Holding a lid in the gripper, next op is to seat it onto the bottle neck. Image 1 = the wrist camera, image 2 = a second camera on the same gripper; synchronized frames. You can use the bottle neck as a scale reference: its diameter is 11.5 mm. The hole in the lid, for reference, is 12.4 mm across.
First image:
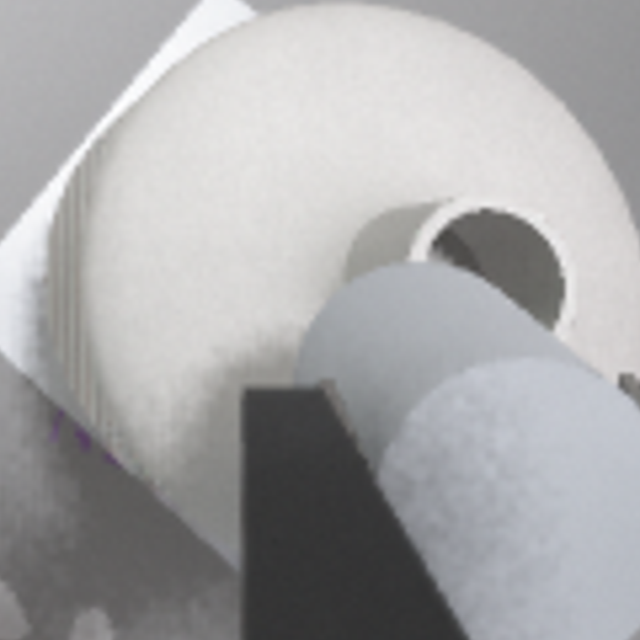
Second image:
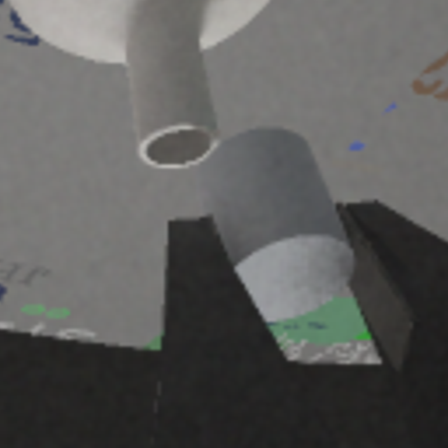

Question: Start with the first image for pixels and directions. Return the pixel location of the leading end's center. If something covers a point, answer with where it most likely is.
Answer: (419, 389)

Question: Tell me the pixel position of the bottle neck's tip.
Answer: (494, 281)

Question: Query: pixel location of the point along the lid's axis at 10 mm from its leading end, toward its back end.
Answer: (473, 450)

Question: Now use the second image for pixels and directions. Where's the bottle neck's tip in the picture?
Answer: (179, 147)

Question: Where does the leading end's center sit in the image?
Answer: (254, 171)

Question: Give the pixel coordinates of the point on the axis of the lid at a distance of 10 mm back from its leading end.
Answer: (272, 227)

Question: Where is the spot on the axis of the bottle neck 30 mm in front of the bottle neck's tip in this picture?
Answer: (208, 350)

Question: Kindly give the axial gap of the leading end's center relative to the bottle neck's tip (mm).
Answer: 8.2

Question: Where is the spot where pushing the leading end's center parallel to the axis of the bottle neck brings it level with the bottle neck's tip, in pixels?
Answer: (243, 119)

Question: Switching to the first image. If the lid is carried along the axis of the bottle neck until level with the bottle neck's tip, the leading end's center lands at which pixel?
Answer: (385, 382)

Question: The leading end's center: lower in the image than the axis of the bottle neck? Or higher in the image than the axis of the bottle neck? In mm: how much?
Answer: 7.0 mm lower

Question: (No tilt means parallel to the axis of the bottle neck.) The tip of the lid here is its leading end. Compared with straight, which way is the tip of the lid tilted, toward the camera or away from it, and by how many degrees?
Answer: Toward the camera, 1.7°

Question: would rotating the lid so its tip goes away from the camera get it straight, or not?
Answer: yes

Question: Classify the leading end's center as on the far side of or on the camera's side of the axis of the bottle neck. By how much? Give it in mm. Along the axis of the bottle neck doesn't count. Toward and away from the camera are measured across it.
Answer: 7.4 mm to the camera's side

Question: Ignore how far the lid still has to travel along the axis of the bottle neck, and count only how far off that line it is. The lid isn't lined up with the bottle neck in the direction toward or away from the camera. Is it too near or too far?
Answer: Too near
